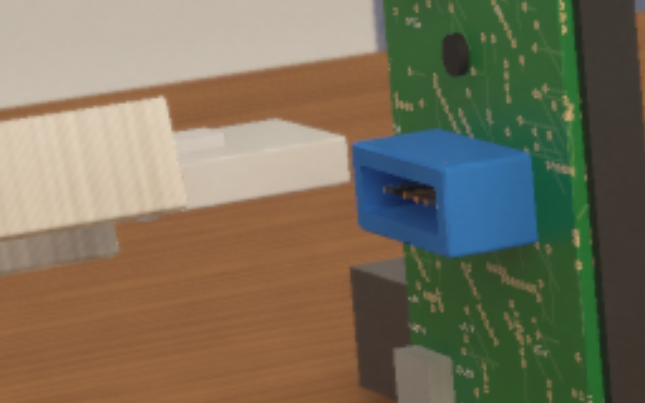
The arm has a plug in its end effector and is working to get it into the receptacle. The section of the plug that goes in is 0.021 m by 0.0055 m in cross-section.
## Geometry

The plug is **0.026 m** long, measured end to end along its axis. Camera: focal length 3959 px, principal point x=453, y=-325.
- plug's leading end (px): x=313, y=149
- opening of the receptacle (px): x=398, y=199
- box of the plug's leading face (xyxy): [276, 117, 351, 183]
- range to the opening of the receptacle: 47.9 cm
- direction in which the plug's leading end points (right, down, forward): [0.90, -0.10, 0.43]
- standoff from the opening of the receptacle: 10.8 mm
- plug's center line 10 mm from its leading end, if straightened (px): x=235, y=162
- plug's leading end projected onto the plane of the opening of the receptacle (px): x=395, y=136

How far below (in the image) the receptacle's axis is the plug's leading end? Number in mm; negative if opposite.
-7.5

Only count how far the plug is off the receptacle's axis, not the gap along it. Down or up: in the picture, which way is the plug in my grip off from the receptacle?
up

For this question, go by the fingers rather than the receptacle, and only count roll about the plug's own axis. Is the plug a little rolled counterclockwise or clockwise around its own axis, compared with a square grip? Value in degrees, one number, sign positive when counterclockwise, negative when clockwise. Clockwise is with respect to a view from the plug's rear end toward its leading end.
-19
